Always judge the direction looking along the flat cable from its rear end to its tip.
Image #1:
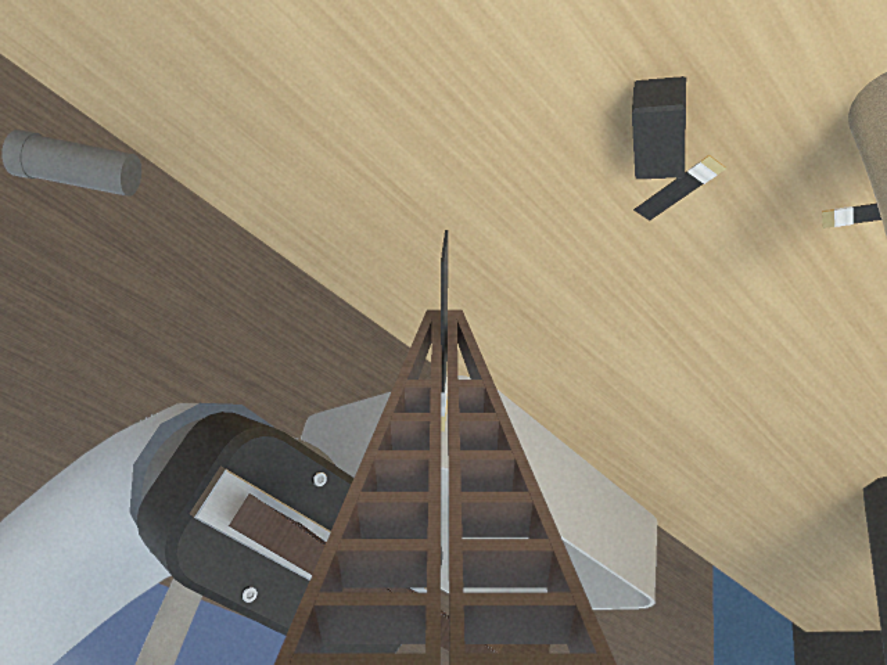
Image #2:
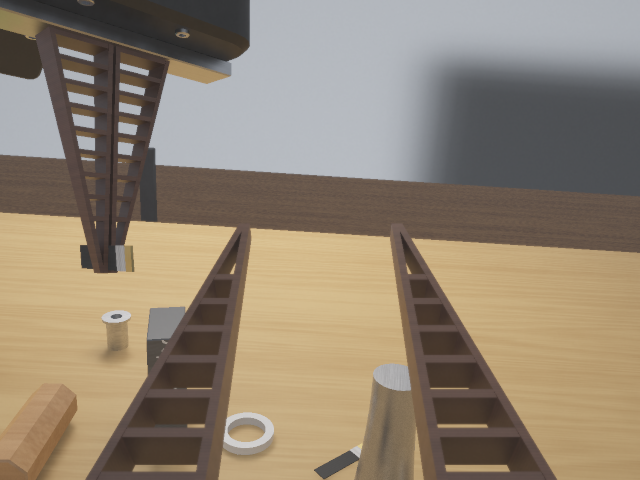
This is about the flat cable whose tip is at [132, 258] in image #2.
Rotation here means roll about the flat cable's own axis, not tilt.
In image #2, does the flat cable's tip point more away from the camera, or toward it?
toward
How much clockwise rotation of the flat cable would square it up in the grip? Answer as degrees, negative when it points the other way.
-4.5
